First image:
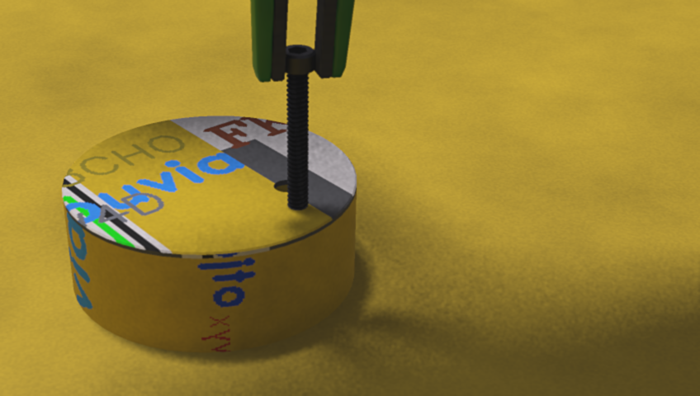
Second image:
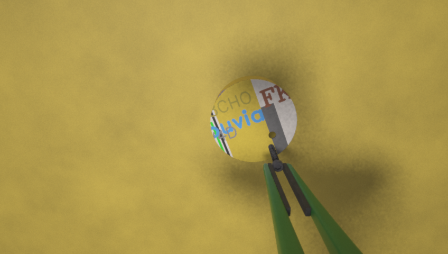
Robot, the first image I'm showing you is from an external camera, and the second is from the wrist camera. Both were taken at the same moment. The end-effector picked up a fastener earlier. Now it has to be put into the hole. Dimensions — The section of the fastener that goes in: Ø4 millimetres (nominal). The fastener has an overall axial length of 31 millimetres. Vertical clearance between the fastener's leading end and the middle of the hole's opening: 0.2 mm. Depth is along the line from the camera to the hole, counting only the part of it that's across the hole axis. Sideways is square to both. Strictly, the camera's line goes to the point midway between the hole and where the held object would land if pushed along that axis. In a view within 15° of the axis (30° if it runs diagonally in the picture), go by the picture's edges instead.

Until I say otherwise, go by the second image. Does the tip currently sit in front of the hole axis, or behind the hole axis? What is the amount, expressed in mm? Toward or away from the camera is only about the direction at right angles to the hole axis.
Behind, 7.5 mm

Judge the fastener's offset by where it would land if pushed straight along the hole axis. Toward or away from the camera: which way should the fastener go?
Toward the camera

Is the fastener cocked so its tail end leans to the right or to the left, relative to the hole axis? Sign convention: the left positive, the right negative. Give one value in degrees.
0.0
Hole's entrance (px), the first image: (286, 186)
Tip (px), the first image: (297, 205)
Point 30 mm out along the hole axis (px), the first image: (285, 37)
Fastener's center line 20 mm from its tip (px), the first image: (297, 106)
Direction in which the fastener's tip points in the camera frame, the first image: [-0.02, 0.87, 0.48]
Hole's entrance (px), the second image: (272, 135)
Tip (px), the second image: (271, 146)
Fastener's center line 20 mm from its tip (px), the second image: (275, 159)
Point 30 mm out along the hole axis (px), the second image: (279, 153)
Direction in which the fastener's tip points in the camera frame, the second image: [0.05, -0.30, 0.95]
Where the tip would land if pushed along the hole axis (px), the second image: (271, 146)
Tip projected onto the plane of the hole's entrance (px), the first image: (297, 206)
